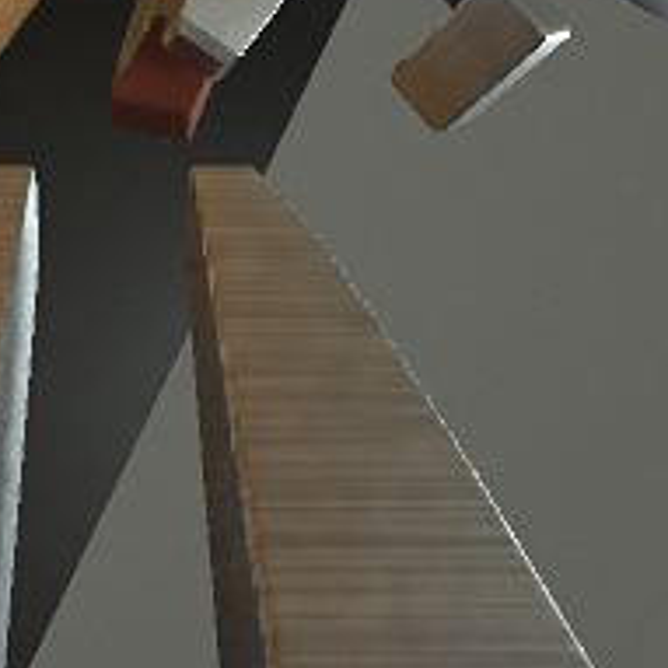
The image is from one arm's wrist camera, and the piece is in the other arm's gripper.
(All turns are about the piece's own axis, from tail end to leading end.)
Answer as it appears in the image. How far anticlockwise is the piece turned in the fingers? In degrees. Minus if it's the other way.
+28

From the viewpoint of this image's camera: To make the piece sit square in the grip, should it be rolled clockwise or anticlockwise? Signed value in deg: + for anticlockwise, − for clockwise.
-28

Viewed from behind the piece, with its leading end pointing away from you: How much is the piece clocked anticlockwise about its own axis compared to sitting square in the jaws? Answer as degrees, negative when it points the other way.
-28
